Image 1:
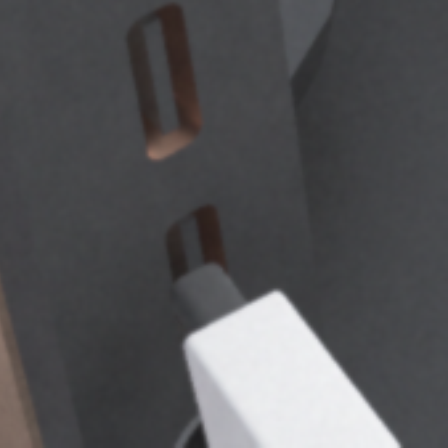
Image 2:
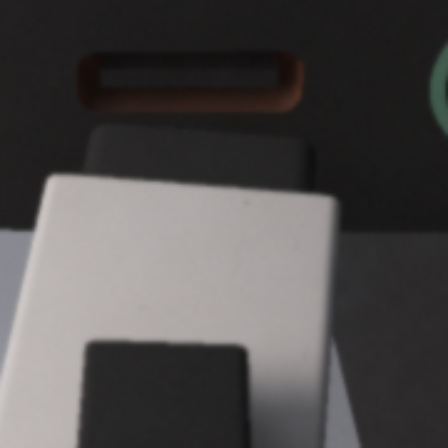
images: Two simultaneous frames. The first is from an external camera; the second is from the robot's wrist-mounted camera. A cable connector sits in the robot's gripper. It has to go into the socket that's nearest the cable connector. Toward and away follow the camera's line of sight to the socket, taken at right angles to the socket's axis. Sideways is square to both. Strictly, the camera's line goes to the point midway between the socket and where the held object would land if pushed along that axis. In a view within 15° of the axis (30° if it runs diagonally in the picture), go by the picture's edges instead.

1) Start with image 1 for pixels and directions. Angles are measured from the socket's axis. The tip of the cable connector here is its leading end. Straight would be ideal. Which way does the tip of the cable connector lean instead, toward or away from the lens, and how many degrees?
Away from the lens, 8°
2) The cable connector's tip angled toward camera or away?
away
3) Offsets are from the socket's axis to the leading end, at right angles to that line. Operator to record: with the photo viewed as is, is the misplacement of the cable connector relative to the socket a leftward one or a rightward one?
Leftward
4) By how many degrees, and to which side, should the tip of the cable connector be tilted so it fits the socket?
2° to the left
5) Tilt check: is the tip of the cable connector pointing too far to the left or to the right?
right
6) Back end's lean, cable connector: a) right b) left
b
